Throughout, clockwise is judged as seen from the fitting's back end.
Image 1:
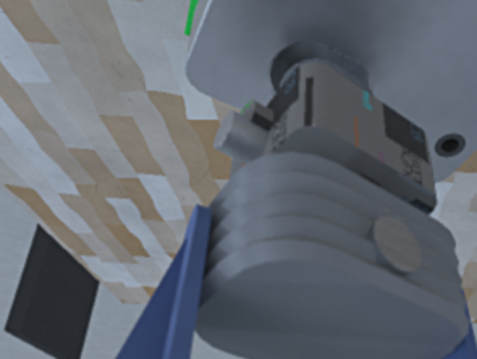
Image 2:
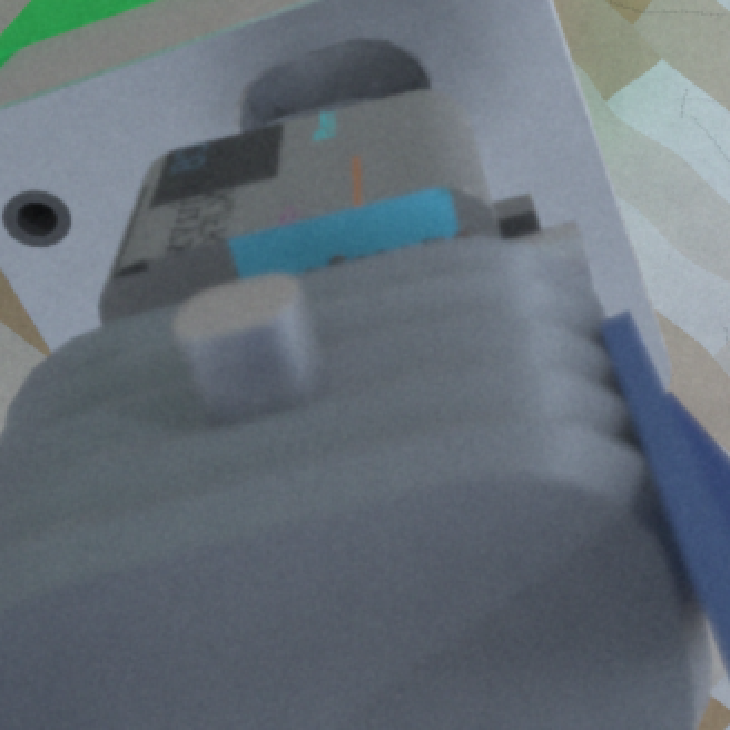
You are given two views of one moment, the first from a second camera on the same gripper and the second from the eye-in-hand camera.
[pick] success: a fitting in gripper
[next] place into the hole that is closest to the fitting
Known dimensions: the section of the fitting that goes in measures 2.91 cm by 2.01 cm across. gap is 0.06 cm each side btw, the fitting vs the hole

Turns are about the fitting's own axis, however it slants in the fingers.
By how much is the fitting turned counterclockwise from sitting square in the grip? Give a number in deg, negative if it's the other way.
-11
